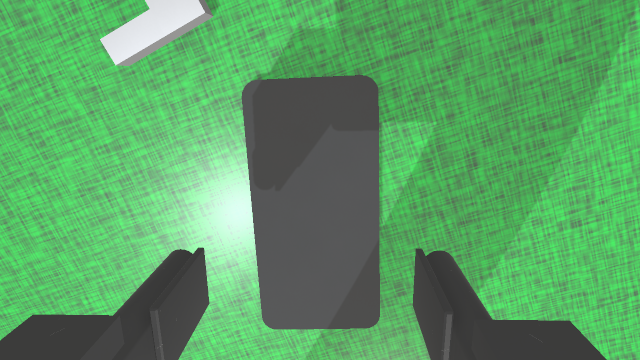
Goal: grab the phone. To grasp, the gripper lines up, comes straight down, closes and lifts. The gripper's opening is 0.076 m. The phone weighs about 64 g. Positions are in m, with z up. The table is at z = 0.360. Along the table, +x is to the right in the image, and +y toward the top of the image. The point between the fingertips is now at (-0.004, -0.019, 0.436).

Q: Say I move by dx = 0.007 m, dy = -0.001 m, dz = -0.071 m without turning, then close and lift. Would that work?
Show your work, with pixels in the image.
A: Open fingertips: (260, 213) and (401, 213)
Their height above the table: 0.005 m
Way in: a finger hits the phone at (257, 195).
Answer: No
